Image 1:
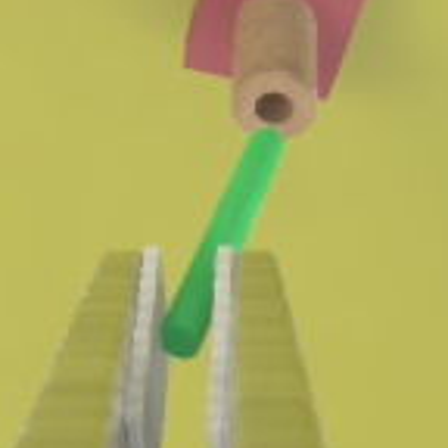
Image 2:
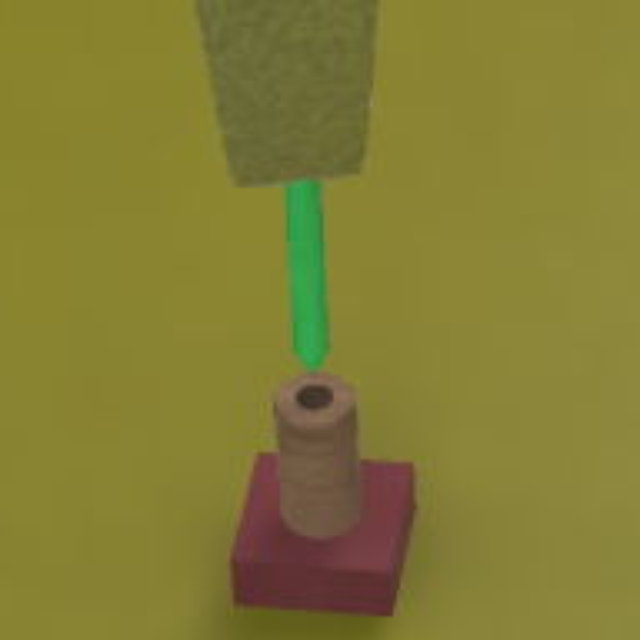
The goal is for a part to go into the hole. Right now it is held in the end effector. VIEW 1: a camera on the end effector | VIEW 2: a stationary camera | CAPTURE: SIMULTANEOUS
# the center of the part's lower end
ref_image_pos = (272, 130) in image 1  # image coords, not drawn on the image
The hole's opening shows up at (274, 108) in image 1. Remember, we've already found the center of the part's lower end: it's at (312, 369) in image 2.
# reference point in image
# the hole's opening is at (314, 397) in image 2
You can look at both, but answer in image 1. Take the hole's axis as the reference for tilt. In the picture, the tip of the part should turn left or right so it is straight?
left
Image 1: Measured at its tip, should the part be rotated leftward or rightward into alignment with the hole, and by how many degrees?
Leftward, 14°
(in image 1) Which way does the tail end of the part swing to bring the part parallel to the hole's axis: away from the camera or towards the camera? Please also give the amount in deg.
away, 2 deg
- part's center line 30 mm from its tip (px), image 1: (196, 302)
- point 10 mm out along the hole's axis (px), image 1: (273, 161)
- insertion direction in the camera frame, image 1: [0.00, -0.69, 0.73]
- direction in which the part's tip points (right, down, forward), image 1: [0.24, -0.64, 0.73]
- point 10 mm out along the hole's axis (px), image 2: (309, 332)
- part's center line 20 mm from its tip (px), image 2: (304, 214)
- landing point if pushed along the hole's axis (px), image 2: (314, 396)
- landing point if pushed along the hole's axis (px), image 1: (273, 108)
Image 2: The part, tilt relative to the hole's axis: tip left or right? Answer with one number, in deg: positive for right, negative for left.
-1
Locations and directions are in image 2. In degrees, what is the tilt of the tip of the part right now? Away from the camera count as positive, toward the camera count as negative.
-14°
